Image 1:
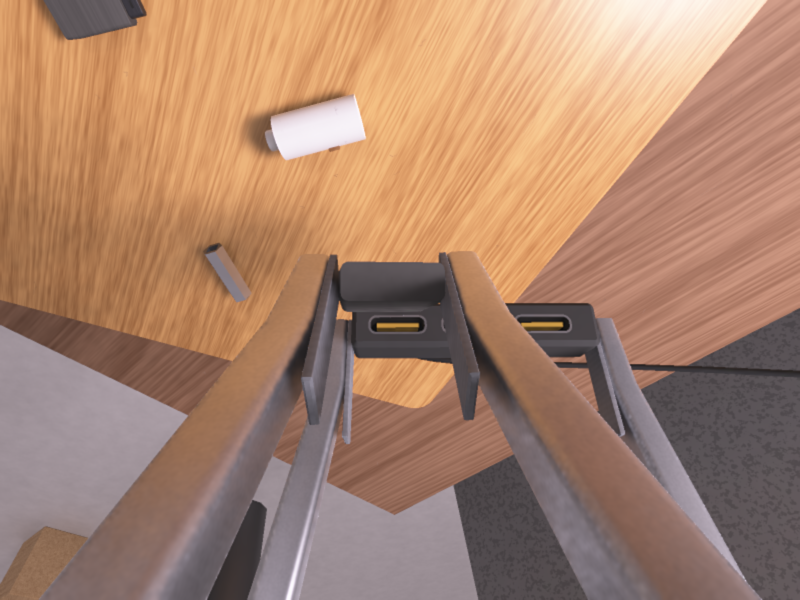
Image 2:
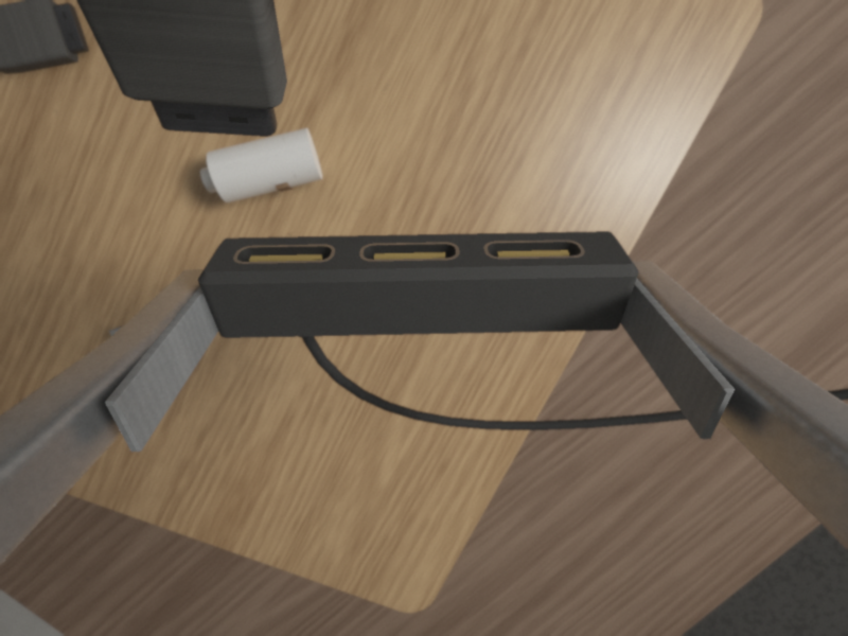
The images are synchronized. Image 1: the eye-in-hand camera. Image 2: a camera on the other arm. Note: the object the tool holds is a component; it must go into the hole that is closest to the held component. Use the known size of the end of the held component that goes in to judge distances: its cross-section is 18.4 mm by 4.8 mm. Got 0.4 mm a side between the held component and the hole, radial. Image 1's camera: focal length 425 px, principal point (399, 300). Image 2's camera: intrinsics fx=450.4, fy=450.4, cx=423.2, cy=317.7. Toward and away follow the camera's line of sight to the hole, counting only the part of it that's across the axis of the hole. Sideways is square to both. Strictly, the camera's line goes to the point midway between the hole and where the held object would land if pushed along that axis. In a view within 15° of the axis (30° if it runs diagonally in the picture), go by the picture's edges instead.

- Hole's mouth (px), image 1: (397, 324)
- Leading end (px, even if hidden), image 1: (381, 298)
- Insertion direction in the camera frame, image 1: [-0.01, 0.39, 0.92]
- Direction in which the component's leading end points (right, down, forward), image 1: [-0.11, 0.10, 0.99]
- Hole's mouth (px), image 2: (284, 253)
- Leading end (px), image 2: (220, 125)
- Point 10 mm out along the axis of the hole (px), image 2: (274, 209)
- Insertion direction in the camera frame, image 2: [0.01, 0.76, 0.65]
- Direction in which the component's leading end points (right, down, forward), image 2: [-0.09, 0.53, 0.84]
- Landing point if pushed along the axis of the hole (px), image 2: (258, 257)
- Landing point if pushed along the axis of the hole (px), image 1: (383, 327)

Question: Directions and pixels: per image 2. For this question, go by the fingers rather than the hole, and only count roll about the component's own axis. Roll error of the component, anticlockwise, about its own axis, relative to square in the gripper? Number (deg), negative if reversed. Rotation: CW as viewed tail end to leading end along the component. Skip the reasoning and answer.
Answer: -0.8

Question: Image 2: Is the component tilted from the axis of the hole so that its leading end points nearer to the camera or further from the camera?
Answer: Further

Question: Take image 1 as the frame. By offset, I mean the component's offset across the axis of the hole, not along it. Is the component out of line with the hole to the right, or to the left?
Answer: left

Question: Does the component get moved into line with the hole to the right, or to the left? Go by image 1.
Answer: right
